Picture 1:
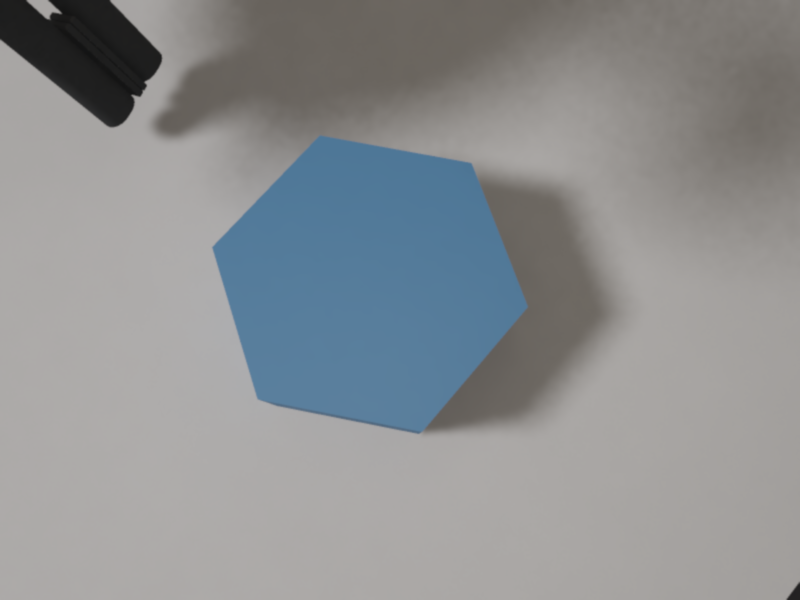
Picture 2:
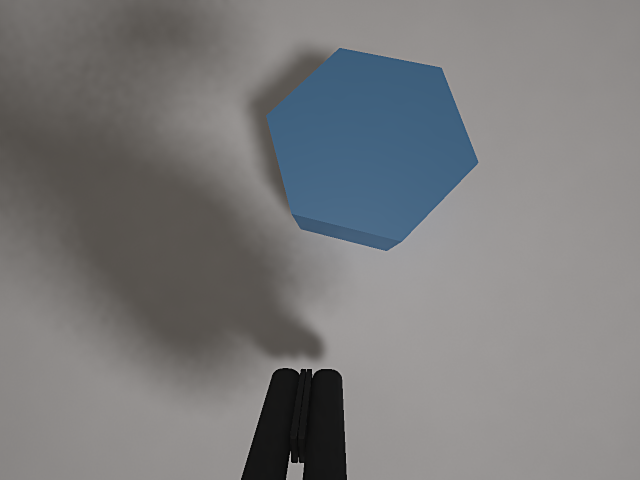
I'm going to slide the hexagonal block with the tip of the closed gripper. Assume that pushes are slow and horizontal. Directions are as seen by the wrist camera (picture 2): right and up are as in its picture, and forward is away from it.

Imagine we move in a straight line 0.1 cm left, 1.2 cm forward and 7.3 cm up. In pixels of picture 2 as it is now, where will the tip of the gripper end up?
(306, 185)

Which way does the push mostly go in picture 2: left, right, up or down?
up

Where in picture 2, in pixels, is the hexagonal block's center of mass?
(364, 155)

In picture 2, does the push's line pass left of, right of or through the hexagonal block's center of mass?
Left of it

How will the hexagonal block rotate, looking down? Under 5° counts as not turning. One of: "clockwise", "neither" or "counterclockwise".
clockwise
